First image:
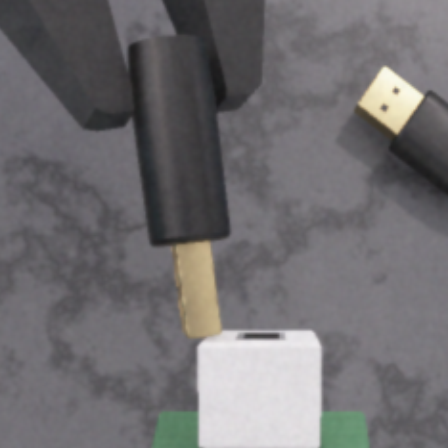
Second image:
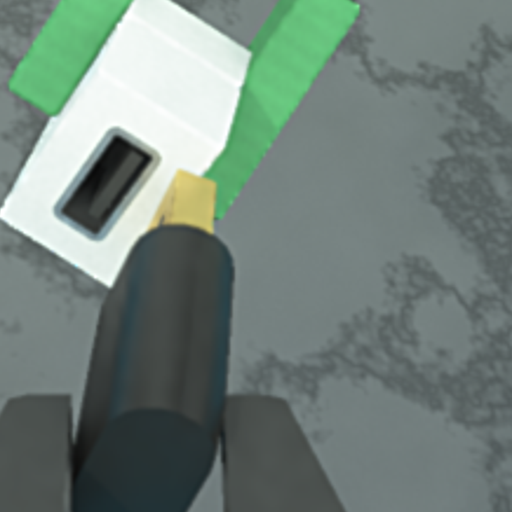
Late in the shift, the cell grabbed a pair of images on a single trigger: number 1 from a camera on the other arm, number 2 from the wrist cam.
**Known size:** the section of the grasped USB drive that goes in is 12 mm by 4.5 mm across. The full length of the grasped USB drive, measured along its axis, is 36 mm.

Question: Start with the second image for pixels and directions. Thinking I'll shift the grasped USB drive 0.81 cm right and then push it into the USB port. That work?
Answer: Not yet. That move goes the wrong way. Swing the grasped USB drive's tail end 6° left, pivoting on its tip. Twist it 9° clockwise, as seen from its tail end. Move the grasped USB drive 0.81 cm left. Then slide it straight in.

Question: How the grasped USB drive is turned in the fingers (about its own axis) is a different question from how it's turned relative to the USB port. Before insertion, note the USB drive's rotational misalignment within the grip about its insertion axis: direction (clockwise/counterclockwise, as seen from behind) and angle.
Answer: Clockwise, 22°

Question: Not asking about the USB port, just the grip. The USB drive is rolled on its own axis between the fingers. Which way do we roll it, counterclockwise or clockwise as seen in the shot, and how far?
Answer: Counterclockwise, 22°
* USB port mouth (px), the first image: (261, 336)
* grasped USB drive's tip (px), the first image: (201, 334)
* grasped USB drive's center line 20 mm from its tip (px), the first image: (181, 179)
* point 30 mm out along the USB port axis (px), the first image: (260, 101)
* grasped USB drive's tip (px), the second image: (176, 216)
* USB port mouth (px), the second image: (106, 185)
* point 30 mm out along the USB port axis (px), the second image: (26, 370)
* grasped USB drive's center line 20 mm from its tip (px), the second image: (158, 348)
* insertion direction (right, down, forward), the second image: [0.20, -0.36, 0.91]
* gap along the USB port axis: 0.04 cm
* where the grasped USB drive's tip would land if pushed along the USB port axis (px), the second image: (176, 214)
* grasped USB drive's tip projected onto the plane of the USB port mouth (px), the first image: (201, 337)
